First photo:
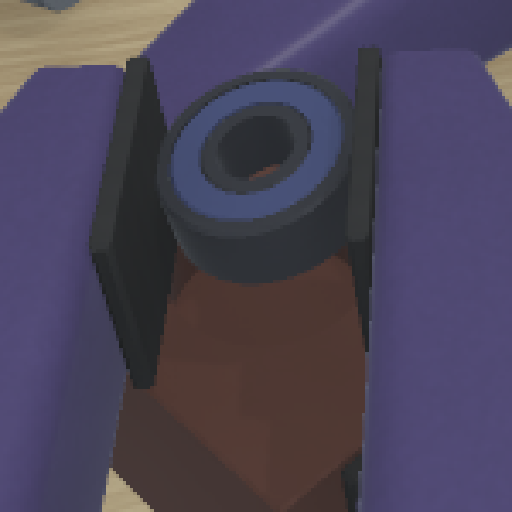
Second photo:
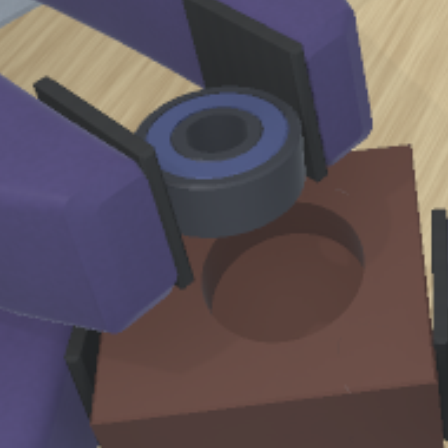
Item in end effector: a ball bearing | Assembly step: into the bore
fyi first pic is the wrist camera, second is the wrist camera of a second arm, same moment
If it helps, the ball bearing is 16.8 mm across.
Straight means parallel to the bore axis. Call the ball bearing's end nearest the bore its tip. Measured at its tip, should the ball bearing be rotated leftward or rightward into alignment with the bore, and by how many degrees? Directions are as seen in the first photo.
Leftward, 12°
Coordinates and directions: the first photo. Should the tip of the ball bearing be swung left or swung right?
It should be swung left.
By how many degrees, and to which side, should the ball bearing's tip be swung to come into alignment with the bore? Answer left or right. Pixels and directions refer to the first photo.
12 degrees, left
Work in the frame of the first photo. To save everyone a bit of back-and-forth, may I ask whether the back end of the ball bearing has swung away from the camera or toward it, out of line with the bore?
Toward
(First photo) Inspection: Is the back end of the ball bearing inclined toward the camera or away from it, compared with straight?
The back end is inclined 6° toward the camera.
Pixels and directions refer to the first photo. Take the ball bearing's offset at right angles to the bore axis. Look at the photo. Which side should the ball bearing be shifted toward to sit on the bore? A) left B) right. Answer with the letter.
A
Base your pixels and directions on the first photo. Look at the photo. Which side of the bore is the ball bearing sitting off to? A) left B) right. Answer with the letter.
B
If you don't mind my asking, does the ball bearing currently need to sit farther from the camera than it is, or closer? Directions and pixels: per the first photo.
farther
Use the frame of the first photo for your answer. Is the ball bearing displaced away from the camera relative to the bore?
No
